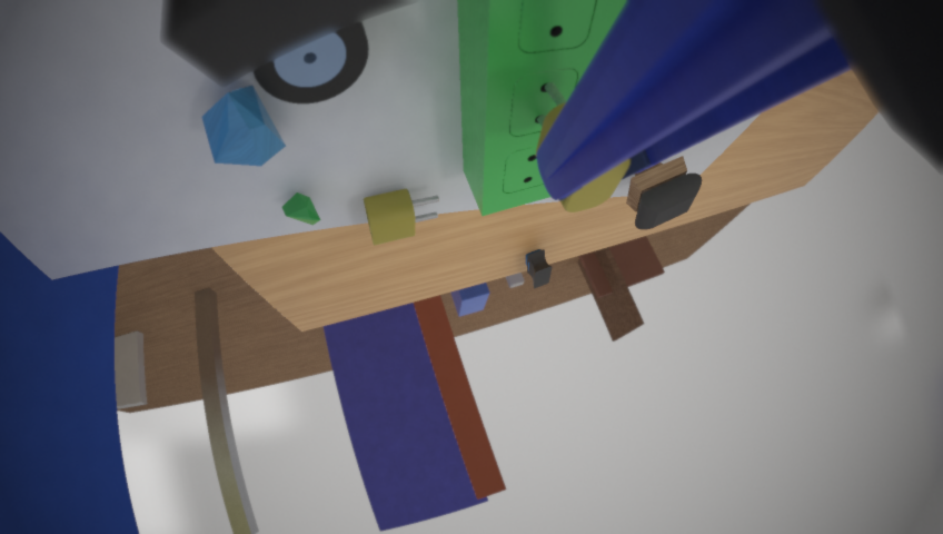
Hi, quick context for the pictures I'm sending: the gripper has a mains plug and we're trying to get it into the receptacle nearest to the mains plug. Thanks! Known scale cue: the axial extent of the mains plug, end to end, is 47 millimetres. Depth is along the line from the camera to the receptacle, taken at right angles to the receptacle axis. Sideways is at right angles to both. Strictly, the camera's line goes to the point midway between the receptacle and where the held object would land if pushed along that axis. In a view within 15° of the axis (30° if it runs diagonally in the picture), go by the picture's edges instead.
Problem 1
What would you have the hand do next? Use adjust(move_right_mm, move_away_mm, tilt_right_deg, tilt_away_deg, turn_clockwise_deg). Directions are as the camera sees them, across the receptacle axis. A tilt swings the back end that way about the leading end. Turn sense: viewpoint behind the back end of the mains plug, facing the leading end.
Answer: adjust(-1.2, 2.0, 0, 0, -2)
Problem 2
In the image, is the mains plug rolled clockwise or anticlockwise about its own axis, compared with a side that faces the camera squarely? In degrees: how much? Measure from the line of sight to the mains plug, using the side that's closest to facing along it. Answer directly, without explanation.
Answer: Clockwise, 34 deg
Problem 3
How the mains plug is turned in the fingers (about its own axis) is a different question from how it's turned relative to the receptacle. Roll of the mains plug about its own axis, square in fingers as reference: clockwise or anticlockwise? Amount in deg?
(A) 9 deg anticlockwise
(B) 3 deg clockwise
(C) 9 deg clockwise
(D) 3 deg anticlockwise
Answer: C
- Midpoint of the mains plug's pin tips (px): (545, 102)
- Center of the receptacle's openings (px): (543, 103)
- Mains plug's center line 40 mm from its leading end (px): (589, 172)
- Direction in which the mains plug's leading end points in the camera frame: [-0.31, -0.87, 0.39]
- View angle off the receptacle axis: 51 deg
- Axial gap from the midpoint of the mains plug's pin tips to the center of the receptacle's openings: 1.4 mm
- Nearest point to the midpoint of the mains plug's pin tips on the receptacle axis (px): (544, 105)
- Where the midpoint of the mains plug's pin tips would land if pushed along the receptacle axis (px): (543, 100)
